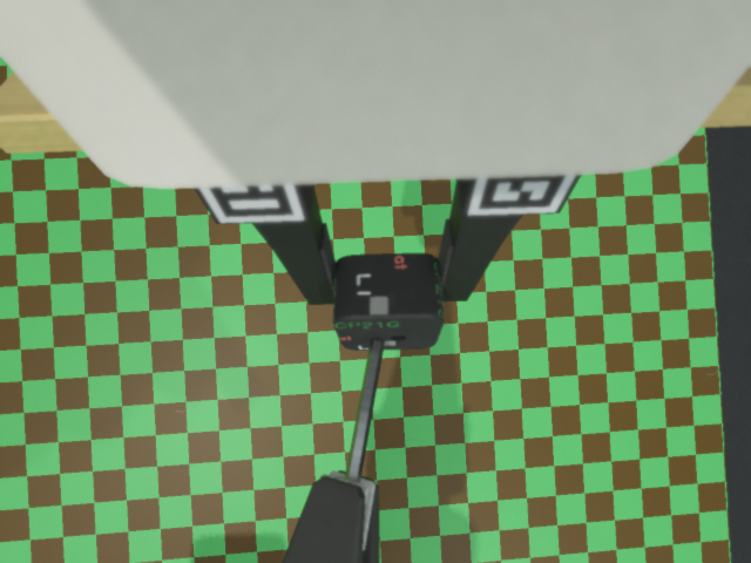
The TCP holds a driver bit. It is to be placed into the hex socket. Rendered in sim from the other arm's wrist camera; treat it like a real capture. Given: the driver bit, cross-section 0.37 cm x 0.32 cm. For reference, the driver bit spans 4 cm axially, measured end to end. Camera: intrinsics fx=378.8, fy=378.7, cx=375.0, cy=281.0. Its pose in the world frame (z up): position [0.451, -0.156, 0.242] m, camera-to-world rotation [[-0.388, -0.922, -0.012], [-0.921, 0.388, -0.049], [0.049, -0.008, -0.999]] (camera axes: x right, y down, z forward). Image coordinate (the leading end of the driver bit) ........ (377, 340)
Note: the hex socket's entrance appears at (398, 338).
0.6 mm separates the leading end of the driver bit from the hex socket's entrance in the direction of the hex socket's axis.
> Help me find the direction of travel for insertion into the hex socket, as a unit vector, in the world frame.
[0.83, -0.36, -0.43]
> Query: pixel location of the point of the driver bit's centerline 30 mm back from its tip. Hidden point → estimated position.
(354, 469)
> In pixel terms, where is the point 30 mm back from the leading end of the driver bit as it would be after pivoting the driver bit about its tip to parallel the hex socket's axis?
(379, 474)
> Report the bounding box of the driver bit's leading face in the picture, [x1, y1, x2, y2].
[371, 339, 384, 341]
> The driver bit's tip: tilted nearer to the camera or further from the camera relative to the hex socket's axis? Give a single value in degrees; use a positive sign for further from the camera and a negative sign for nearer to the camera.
-10
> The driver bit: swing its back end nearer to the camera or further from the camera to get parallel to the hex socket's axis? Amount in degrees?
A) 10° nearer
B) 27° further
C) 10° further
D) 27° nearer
A
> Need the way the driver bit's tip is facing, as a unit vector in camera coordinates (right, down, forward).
[0.18, -0.95, 0.26]
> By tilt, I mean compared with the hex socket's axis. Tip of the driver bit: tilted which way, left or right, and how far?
11° to the right
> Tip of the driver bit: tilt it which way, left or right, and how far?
11° to the left
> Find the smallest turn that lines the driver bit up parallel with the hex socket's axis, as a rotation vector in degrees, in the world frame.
[9, 8, 9]
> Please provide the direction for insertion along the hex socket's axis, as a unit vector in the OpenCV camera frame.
[-0.01, -0.90, 0.44]
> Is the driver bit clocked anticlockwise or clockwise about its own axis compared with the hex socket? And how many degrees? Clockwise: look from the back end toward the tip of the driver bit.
Hard to tell from this view: somewhere between 22° clockwise and 15° anticlockwise. I'd look again from closer, or from another side.
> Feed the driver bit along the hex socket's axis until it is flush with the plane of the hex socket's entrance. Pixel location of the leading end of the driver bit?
(377, 338)
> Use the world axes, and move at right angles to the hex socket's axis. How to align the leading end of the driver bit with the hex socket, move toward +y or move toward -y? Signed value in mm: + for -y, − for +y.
+4.8
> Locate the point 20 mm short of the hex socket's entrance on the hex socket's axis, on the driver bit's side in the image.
(401, 422)
